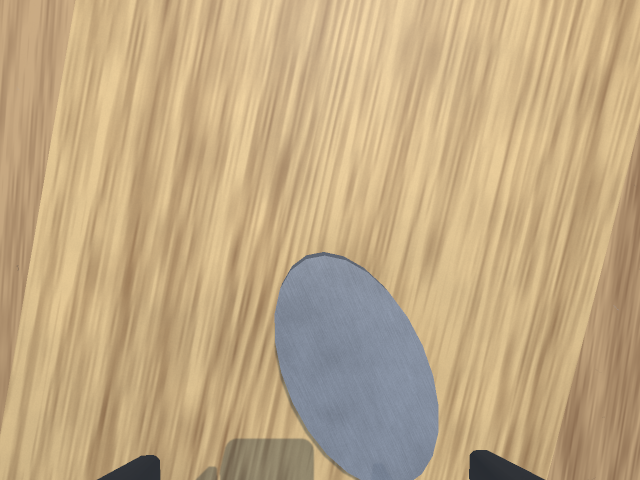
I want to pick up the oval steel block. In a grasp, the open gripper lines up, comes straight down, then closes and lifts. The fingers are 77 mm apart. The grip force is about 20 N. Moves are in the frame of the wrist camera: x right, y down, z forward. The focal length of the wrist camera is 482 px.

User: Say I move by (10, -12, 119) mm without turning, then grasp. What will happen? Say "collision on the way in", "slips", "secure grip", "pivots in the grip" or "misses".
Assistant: misses

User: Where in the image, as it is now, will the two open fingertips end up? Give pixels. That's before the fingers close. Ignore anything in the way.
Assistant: (259, 332) and (414, 330)
